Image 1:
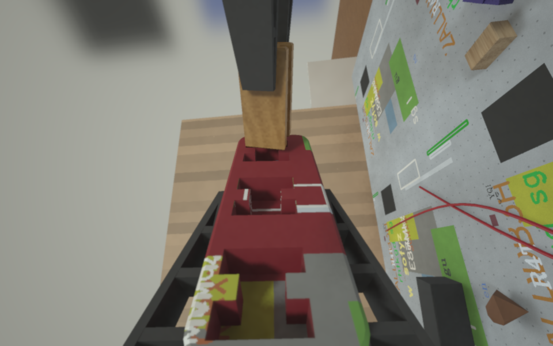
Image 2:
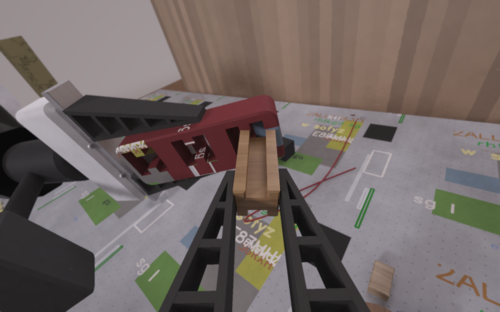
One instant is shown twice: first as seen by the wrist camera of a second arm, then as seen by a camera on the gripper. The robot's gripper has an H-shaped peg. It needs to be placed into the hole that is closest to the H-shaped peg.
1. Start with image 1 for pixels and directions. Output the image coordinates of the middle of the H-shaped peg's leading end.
(269, 139)
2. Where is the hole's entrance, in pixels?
(266, 150)
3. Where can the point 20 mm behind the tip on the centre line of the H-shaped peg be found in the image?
(268, 102)
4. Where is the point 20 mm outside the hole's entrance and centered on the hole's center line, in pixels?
(265, 112)
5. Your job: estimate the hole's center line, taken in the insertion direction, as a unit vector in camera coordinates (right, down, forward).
[0.01, 0.84, 0.55]
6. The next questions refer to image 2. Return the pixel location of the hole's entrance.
(248, 139)
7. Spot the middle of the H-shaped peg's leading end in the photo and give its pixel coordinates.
(258, 142)
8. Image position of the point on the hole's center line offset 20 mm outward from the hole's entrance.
(248, 162)
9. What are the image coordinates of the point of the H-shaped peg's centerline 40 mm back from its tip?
(257, 197)
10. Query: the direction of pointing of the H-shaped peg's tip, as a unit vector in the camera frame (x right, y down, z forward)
[0.04, -0.69, 0.72]
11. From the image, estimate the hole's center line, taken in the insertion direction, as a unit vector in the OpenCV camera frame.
[0.00, -0.68, 0.73]
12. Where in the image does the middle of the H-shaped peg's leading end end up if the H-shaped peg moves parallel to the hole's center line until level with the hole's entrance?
(257, 139)
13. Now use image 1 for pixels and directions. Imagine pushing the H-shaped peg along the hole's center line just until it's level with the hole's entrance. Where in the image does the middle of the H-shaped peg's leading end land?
(269, 145)
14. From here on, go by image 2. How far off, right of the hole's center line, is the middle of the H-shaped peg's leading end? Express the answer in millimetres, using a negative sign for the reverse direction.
6
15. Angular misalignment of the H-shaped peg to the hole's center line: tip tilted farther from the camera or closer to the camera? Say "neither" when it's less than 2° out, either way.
neither
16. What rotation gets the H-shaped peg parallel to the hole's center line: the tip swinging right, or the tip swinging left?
Left
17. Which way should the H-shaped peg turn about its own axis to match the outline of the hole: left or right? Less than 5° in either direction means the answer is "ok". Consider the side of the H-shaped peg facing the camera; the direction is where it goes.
Left
